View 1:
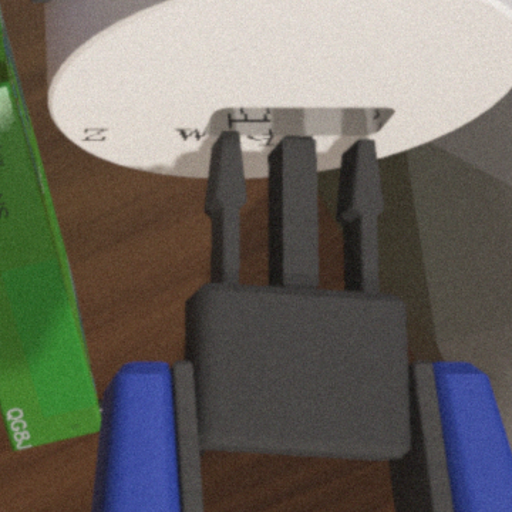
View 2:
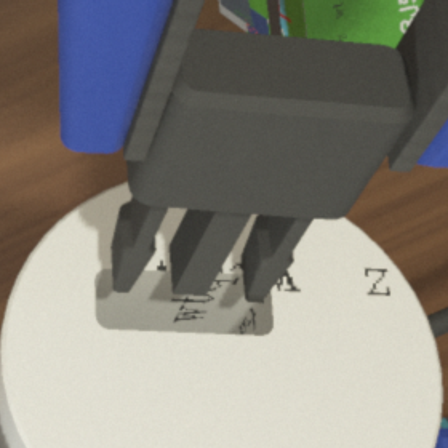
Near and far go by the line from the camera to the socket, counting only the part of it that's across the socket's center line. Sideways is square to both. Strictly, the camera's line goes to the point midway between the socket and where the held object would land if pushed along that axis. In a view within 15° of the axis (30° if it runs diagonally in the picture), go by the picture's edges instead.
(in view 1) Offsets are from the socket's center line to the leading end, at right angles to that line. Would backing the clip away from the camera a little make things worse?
Yes
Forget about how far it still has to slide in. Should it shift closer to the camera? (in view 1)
Yes
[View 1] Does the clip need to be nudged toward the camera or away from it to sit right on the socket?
Toward it
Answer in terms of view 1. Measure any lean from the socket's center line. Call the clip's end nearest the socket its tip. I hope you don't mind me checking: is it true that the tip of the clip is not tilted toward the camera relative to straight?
No
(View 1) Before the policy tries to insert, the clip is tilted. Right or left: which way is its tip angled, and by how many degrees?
Right, 5 degrees
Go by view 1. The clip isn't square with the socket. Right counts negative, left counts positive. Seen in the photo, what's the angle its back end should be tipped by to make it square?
-5°
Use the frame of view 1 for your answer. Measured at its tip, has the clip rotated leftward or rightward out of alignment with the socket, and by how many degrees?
Rightward, 5°
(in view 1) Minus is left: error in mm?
-0.9 mm
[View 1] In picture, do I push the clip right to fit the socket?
Yes
